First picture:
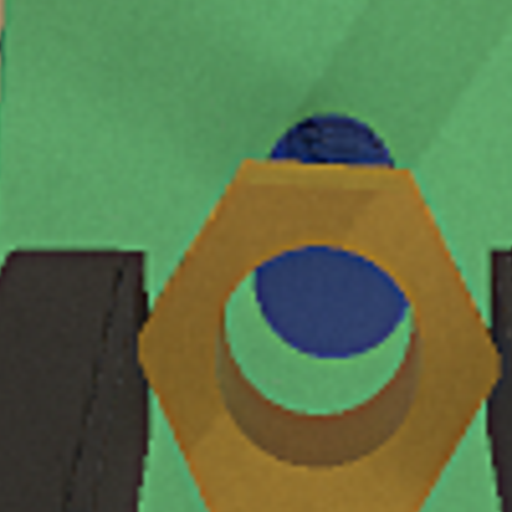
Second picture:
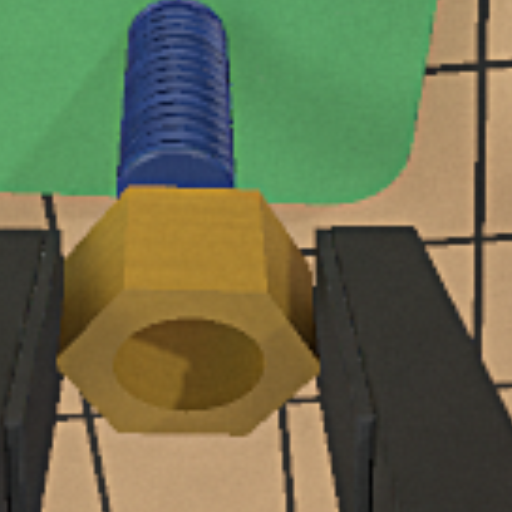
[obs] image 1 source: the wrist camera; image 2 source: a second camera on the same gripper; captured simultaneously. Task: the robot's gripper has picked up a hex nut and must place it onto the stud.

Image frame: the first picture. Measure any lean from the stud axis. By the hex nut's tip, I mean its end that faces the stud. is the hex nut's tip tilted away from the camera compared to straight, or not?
yes
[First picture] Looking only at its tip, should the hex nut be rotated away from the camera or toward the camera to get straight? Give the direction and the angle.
Toward the camera, 6°
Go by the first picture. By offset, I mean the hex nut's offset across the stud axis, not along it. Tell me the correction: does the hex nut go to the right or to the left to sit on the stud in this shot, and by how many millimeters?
To the right, 1.1 millimeters
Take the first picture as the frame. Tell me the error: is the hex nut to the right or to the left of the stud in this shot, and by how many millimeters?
To the left, 1.1 millimeters
